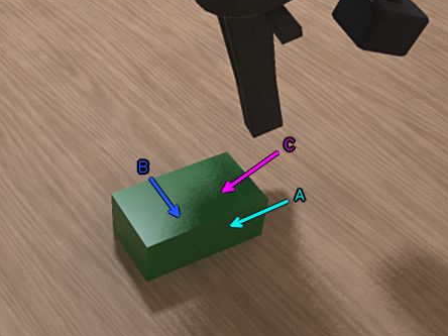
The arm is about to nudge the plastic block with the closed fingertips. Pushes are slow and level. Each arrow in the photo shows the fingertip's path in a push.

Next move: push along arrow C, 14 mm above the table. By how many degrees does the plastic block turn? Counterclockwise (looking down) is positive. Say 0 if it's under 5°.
0
